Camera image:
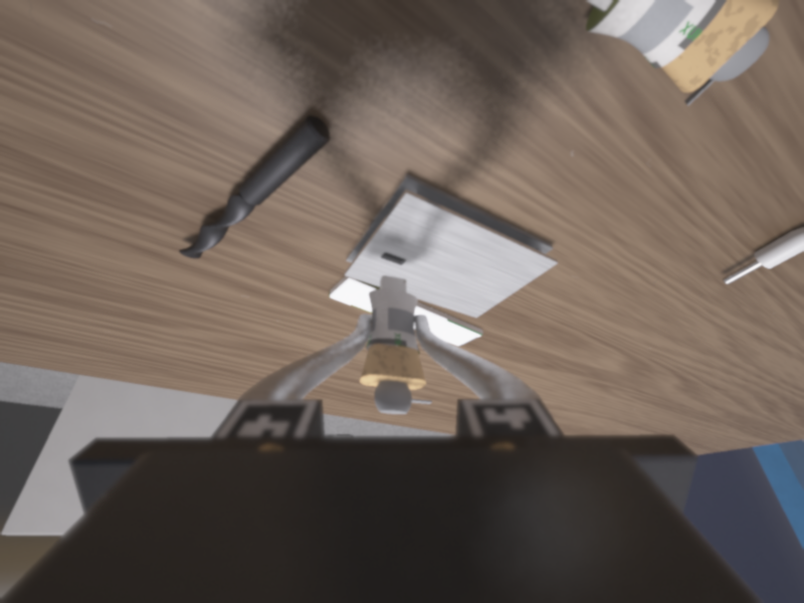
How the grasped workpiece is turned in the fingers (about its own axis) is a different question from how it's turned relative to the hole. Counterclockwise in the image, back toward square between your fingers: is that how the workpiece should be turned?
Yes
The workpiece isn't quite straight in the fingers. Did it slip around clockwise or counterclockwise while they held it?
It slipped around clockwise, 17 degrees.
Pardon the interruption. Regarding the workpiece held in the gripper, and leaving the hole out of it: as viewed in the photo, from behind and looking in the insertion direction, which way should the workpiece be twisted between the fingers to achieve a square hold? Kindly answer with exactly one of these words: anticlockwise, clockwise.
anticlockwise
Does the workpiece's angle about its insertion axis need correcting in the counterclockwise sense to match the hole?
No.
